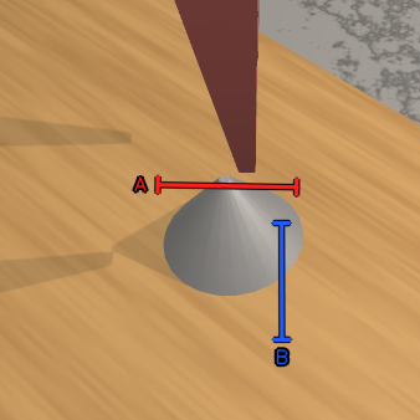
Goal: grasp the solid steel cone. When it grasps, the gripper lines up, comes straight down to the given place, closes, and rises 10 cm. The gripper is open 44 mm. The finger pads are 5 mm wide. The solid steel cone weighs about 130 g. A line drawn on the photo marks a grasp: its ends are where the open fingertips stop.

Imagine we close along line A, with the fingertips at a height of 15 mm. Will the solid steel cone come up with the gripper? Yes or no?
No
